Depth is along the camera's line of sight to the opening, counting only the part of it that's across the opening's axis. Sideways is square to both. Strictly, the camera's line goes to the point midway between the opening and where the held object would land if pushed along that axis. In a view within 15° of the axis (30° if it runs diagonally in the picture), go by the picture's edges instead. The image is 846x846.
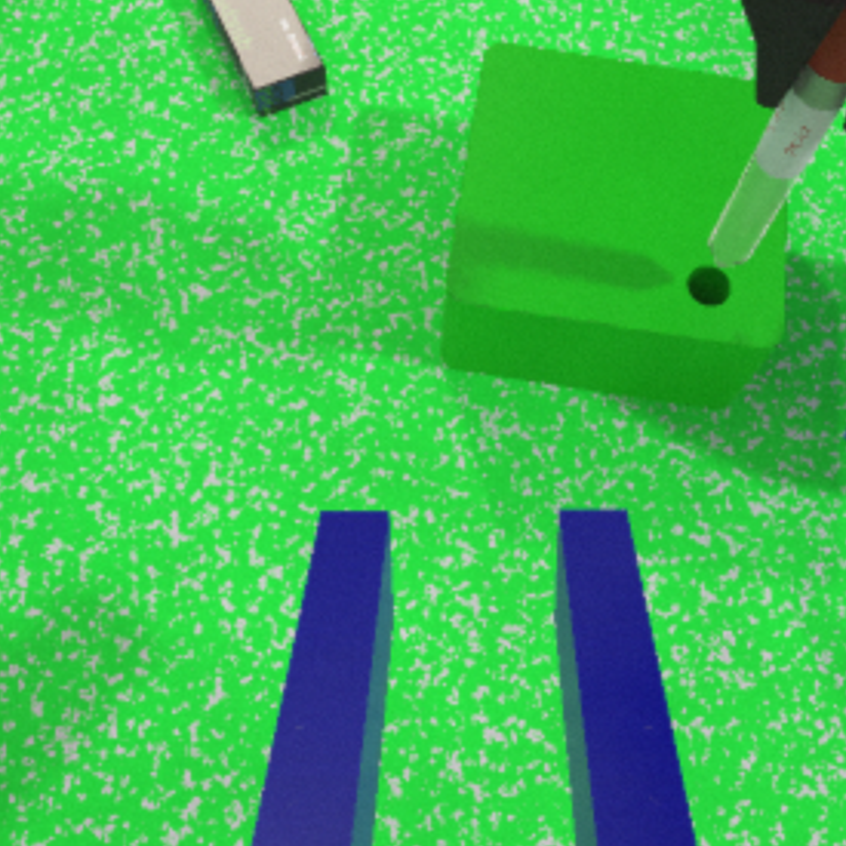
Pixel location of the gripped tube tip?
(721, 263)

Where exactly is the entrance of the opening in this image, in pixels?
(709, 285)

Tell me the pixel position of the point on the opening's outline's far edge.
(718, 268)

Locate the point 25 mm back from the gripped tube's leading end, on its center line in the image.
(752, 206)

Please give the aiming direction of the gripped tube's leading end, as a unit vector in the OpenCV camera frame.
[-0.06, 0.42, 0.91]

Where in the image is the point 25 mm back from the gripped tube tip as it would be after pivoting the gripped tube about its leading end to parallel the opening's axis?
(753, 206)

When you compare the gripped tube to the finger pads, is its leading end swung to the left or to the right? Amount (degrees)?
Left, 0.4°
